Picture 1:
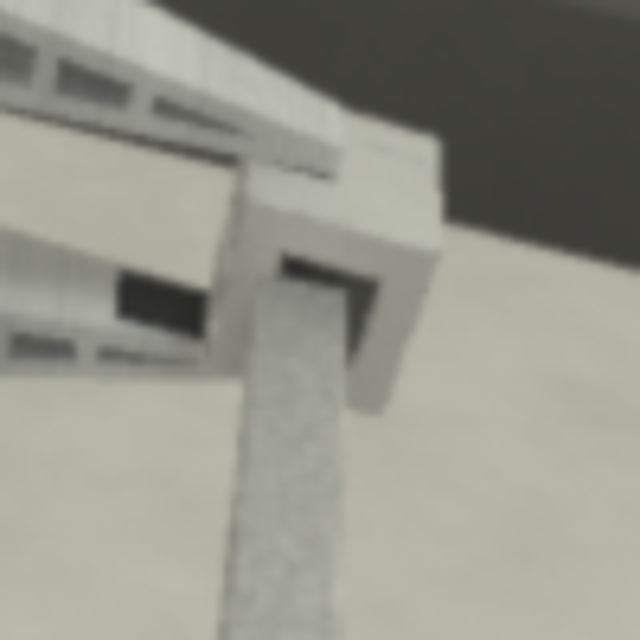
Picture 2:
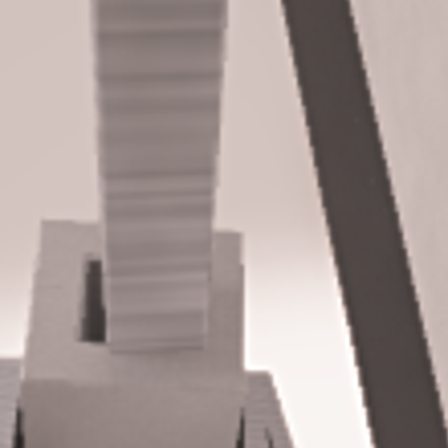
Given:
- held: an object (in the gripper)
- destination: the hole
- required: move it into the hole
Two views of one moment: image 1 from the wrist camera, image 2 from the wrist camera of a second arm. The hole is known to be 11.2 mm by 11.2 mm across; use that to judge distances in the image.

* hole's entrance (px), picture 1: (317, 313)
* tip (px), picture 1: (296, 323)
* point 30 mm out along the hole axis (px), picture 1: (310, 462)
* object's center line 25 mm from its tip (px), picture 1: (289, 436)
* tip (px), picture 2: (154, 313)
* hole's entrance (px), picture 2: (138, 299)
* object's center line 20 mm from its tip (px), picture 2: (154, 171)
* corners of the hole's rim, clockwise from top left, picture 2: (87, 256), (192, 263), (191, 345), (80, 339)
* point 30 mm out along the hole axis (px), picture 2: (151, 66)
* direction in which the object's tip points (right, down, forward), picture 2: [-0.05, 0.60, 0.80]
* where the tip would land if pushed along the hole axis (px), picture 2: (154, 316)
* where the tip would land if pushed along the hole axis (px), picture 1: (296, 322)
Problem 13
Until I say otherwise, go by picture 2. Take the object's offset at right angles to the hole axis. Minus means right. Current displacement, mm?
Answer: -2 mm
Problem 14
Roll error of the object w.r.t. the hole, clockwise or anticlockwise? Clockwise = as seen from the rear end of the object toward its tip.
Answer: anticlockwise
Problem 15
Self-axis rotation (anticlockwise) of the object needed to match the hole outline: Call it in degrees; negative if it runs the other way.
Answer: -6.1
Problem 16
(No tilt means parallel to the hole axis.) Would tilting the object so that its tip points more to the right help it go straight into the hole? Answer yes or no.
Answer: no
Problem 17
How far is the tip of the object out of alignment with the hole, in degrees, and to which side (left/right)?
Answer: 2.5 degrees, right
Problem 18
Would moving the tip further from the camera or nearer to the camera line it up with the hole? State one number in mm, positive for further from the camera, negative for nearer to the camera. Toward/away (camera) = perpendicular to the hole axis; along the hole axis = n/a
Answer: 2
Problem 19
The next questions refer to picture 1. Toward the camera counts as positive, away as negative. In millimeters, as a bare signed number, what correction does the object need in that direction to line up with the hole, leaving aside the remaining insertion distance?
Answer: 1
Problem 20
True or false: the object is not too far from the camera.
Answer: False
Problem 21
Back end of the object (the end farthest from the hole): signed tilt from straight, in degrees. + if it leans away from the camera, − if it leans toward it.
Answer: -2.6°
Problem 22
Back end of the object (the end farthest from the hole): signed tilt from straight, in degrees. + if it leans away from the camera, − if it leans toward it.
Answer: -2.6°
